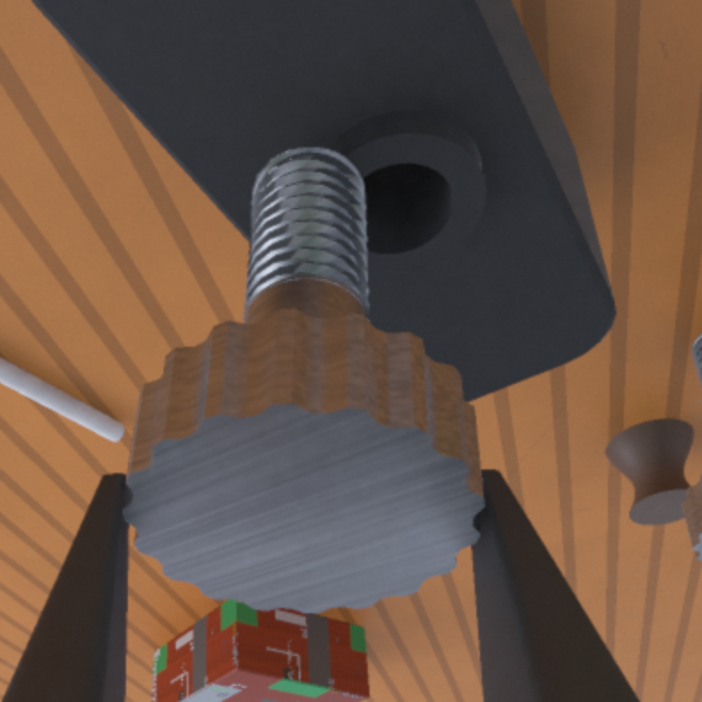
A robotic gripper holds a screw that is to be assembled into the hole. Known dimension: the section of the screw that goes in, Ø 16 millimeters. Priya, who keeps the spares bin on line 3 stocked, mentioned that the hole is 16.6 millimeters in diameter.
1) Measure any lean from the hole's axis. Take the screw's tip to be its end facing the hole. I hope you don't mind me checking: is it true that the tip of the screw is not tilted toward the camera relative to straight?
Yes
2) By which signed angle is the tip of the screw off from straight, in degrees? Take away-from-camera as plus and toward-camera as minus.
+5°
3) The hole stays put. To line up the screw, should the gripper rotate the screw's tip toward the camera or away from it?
Rotate the tip 5° toward the camera.
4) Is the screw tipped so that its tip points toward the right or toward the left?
Its tip points toward the right.
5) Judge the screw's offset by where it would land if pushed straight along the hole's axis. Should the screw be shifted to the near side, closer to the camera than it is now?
No
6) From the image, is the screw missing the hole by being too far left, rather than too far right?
Yes
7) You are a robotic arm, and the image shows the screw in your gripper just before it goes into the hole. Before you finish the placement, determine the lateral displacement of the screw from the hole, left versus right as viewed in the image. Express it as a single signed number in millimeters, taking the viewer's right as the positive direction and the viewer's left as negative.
-12.2 mm
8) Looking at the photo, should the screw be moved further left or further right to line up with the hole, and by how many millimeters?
Further right, 12.2 mm
